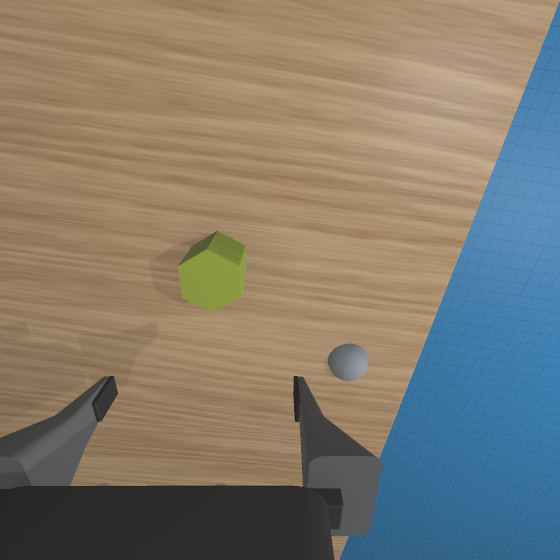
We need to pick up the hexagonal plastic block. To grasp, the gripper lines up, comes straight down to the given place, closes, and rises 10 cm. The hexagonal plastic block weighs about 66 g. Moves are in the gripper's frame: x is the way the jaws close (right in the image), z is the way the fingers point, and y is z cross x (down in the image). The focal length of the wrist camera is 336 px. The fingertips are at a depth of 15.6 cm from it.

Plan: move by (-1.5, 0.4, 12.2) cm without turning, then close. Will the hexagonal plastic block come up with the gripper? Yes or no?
Yes

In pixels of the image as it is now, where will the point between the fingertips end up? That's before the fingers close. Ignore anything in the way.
(216, 281)

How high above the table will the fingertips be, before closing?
2.1 cm

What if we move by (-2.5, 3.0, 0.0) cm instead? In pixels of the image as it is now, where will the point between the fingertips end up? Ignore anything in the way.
(160, 430)

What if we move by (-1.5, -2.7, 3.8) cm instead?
(186, 295)
